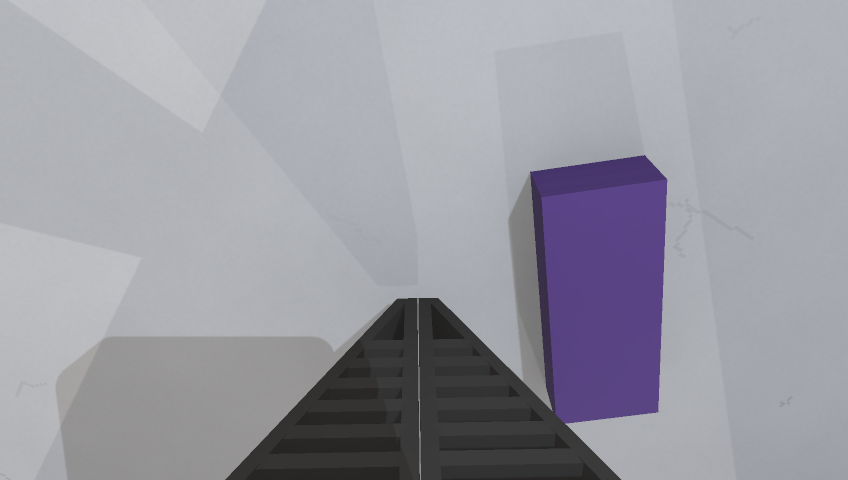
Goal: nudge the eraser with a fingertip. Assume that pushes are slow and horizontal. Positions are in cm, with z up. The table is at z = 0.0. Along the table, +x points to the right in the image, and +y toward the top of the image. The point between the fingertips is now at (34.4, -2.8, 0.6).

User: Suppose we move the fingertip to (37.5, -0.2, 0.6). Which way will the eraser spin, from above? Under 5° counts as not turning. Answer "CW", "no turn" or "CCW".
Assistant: CW

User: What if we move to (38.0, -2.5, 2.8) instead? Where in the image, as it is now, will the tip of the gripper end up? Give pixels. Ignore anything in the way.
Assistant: (623, 380)

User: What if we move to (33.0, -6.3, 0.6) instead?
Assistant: (361, 442)
